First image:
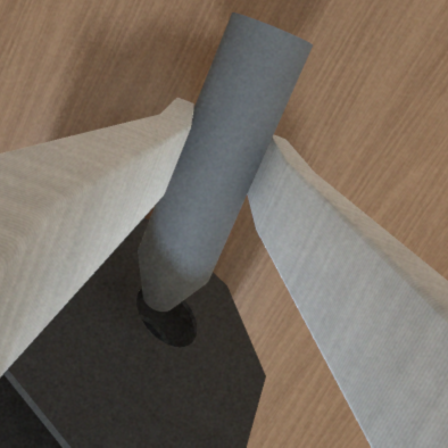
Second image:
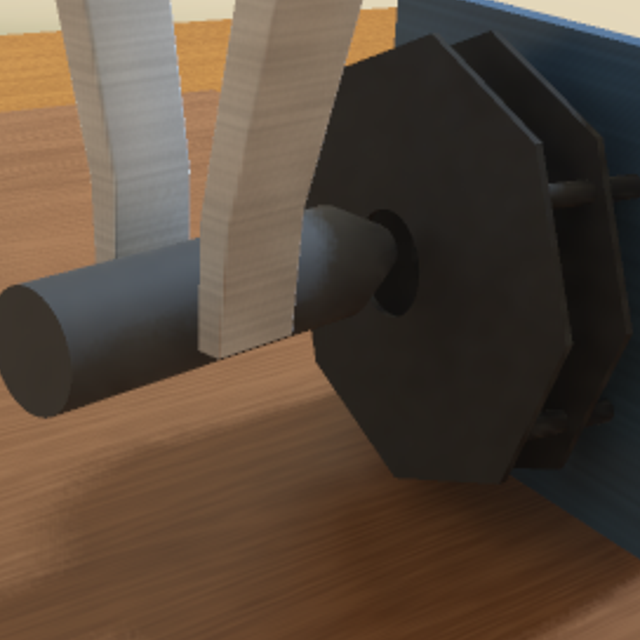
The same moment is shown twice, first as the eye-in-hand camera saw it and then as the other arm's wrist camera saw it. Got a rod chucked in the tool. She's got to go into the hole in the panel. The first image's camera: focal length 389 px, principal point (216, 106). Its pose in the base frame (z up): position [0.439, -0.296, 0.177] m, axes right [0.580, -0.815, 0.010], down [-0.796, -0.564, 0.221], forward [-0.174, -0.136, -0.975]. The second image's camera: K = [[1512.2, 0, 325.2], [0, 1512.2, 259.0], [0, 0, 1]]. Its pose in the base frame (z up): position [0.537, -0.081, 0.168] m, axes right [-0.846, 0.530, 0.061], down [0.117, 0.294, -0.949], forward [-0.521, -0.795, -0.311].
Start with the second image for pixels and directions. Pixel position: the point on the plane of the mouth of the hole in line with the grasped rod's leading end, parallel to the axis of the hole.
(410, 243)

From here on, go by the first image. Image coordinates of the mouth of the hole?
(167, 312)

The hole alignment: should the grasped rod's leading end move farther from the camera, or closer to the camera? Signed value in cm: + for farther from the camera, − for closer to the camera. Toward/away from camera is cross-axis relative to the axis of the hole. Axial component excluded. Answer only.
0.91

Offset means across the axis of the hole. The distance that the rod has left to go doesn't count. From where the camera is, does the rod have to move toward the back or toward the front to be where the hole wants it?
back

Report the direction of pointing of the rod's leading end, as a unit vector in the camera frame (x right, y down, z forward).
[-0.37, 0.91, 0.18]

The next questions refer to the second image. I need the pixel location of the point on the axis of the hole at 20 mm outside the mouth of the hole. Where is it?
(310, 274)

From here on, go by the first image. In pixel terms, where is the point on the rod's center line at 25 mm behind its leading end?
(187, 230)

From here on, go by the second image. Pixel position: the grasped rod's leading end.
(379, 248)

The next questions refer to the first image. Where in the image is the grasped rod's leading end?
(158, 298)

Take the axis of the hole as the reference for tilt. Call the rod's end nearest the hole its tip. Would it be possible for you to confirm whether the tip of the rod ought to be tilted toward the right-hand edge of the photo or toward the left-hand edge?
It ought to be tilted toward the left-hand edge.

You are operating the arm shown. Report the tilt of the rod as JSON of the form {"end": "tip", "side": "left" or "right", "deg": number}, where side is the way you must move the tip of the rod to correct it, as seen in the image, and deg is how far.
{"end": "tip", "side": "left", "deg": 13}

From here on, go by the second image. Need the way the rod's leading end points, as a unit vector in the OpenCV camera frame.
[0.70, -0.21, 0.68]

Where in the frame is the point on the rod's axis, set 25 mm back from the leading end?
(295, 273)

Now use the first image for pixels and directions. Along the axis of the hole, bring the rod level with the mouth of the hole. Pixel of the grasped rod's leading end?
(144, 316)

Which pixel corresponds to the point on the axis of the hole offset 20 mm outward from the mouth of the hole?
(201, 269)

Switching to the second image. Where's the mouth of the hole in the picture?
(387, 263)
